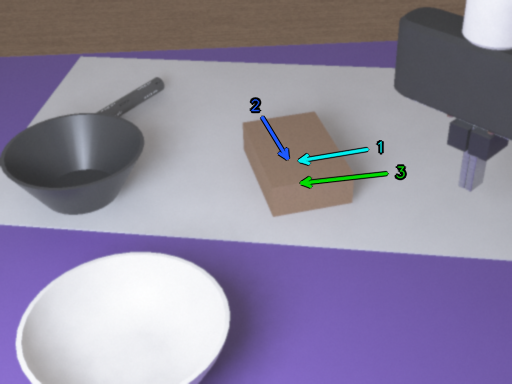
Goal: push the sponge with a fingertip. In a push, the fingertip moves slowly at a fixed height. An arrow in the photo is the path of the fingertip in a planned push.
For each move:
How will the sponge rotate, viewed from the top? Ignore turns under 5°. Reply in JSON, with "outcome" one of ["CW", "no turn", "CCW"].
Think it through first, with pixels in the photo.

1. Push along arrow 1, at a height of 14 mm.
Center of mass: [295, 161]
Path: [367, 149] to [300, 160]
Looking along the push, its line passes 1 mm right of the center of mass.
That leaves almost no lever to turn it.
Answer: {"outcome": "no turn"}
